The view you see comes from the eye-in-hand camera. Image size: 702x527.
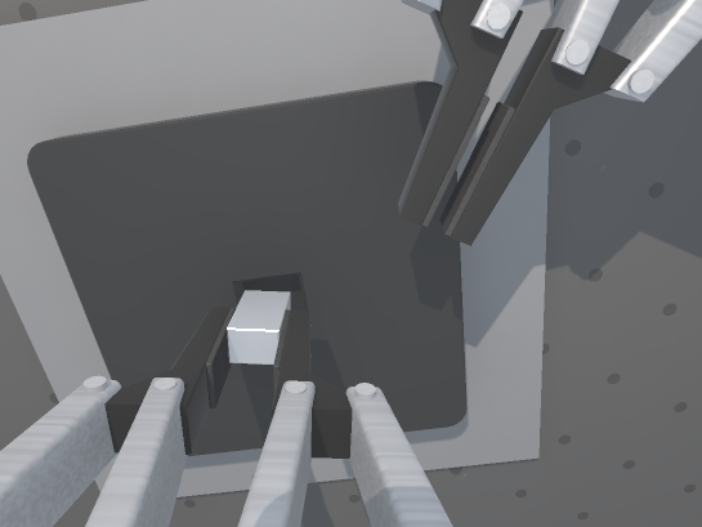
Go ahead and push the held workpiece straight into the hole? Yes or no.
No. Turn the held workpiece 9.9° anticlockwise, as seen from its rear end. Then slide it straight in.
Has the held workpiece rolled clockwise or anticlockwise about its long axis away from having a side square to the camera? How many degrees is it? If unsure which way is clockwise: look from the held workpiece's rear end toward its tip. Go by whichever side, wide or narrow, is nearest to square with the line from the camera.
19.4° anticlockwise
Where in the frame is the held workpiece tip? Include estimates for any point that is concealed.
(268, 306)
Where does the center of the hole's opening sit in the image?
(272, 304)
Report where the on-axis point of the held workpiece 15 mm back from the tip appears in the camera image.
(260, 327)
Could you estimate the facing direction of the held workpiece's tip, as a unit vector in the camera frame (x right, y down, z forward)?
[0.03, -0.43, 0.90]
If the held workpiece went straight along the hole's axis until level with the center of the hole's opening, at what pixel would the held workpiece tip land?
(269, 304)
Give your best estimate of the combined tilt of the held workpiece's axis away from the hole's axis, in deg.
1.9
